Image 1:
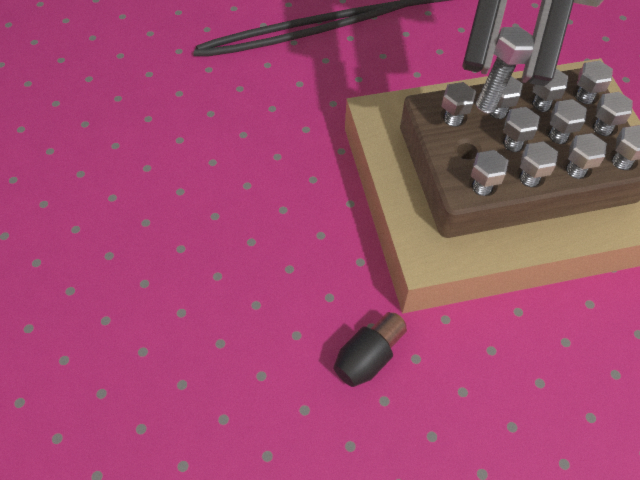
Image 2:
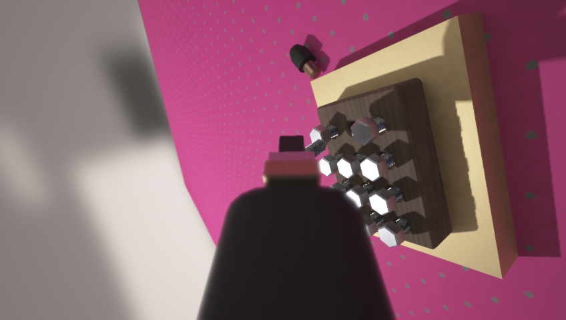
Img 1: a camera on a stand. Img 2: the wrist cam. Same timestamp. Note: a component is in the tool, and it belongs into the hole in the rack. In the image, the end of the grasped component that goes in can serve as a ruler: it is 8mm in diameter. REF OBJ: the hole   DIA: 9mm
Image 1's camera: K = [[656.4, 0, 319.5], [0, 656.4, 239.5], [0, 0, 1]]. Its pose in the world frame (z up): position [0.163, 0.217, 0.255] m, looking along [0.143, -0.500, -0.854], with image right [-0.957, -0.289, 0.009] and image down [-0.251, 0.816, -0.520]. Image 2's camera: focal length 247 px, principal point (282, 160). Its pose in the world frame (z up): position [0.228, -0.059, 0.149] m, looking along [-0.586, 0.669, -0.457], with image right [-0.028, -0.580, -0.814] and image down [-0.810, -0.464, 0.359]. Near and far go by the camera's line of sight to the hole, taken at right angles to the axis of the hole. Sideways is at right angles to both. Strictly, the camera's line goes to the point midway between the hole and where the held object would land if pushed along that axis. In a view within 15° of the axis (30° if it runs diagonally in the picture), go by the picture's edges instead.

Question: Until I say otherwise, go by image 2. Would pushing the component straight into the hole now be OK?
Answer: No. Tilt the component's tail end 10° up in the image, pivoting on its tip. Move the component 1.4 mm up in the image and 0.5 mm closer to the camera. Then slide it straight in.
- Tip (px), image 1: (485, 106)
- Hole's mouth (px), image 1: (468, 149)
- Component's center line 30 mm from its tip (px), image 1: (515, 43)
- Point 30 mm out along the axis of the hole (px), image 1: (483, 99)
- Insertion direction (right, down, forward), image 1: [-0.01, 0.52, 0.85]
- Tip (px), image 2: (321, 144)
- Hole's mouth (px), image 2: (352, 128)
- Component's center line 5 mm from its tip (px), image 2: (315, 148)
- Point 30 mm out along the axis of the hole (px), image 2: (316, 144)
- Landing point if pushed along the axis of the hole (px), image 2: (352, 130)
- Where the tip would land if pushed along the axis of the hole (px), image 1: (471, 149)
